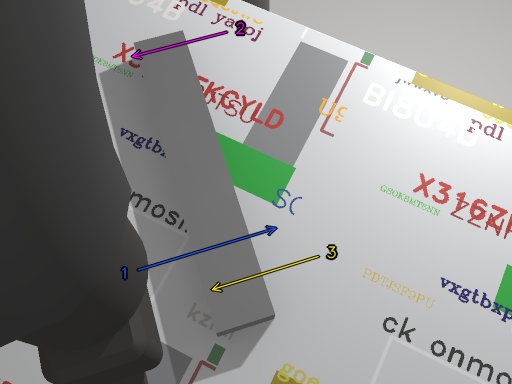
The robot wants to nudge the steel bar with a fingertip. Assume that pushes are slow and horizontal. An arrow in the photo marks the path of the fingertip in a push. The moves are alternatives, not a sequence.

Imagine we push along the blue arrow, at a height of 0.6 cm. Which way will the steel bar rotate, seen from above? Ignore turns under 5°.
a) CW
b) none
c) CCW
c

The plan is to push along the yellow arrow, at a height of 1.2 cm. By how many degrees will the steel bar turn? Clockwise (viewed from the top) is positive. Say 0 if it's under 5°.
14
